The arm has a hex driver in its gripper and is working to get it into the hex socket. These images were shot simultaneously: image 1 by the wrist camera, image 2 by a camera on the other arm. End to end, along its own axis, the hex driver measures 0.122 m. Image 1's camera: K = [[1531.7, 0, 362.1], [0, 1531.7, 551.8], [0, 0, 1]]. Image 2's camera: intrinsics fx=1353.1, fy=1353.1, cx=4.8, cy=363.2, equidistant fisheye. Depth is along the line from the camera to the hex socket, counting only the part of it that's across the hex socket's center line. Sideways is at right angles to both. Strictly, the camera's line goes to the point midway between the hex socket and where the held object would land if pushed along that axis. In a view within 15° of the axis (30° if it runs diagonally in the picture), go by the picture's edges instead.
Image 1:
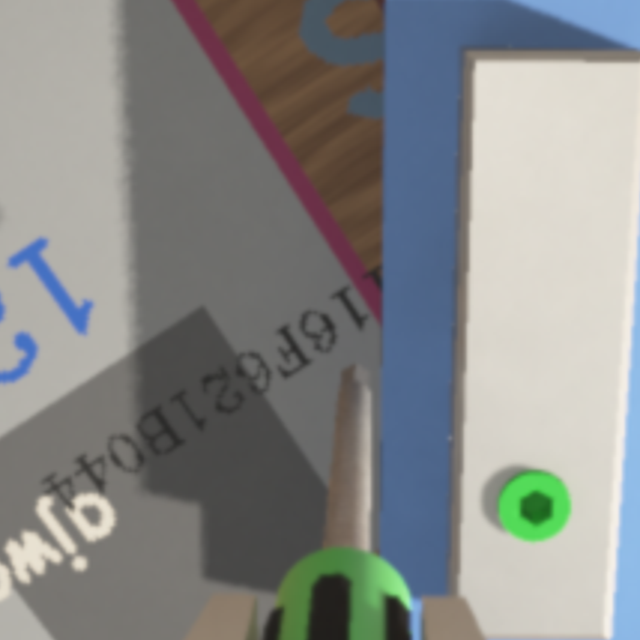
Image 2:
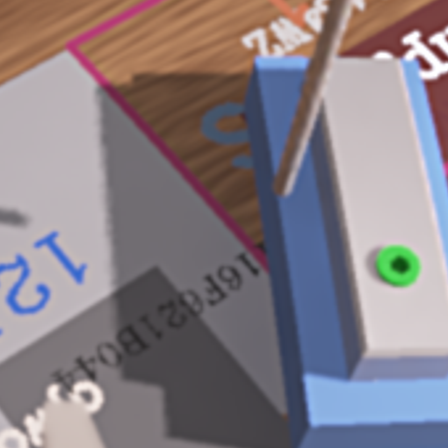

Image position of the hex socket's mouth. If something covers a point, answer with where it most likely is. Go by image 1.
(535, 508)
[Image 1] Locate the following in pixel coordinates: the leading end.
(355, 378)
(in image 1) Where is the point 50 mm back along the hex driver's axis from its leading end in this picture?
(348, 500)
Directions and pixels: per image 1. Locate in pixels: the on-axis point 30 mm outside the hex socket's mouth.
(560, 590)
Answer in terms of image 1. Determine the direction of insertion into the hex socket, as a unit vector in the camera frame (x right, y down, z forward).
[0.01, -0.35, 0.94]
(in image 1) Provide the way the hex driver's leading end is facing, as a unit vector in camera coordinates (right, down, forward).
[0.01, -0.35, 0.94]
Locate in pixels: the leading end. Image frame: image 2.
(281, 189)
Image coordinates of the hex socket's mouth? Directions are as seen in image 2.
(399, 264)
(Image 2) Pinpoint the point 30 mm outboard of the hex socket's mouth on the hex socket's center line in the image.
(437, 188)
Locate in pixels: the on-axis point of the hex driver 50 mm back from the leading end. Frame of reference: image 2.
(327, 44)
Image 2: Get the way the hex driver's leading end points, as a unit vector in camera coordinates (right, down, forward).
[0.00, 0.43, 0.90]
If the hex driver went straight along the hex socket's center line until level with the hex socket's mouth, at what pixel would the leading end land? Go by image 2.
(279, 193)
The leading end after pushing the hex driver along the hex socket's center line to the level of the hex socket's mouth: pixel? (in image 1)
(355, 375)
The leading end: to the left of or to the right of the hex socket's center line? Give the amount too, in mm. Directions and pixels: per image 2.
Left, 29.7 mm
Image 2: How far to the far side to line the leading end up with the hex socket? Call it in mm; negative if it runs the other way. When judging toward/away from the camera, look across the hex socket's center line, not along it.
-4.6
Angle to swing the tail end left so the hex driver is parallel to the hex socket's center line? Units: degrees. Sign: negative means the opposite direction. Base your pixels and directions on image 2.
0
